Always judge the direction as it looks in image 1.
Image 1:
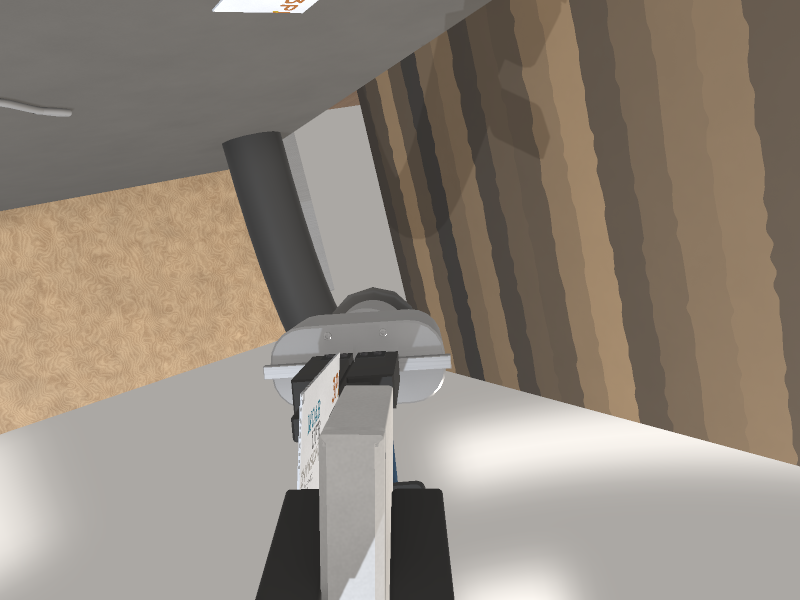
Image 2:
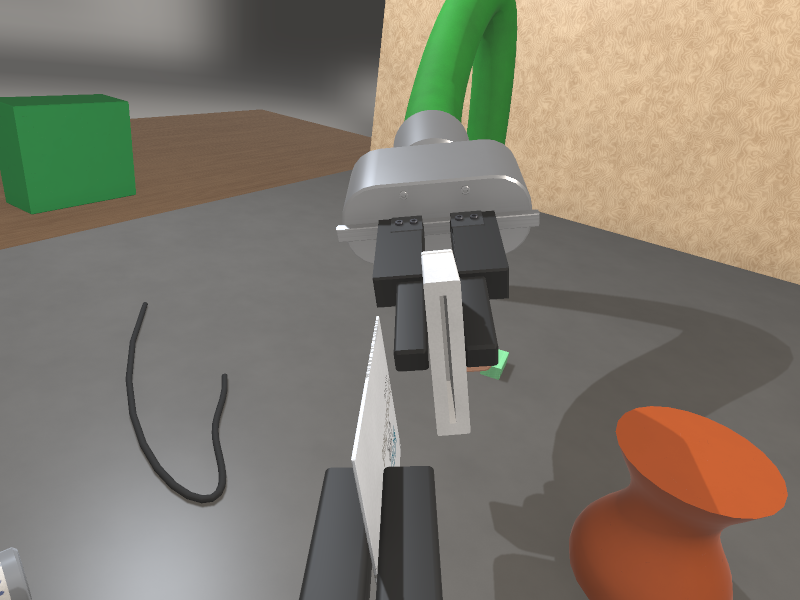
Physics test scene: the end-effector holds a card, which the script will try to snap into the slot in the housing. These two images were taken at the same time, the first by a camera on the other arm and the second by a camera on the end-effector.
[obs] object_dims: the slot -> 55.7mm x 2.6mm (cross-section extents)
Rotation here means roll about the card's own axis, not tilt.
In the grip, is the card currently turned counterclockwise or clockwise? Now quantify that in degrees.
6.4° clockwise
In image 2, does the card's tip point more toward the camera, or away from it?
away
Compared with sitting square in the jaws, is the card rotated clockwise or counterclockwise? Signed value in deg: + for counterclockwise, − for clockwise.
-6.4
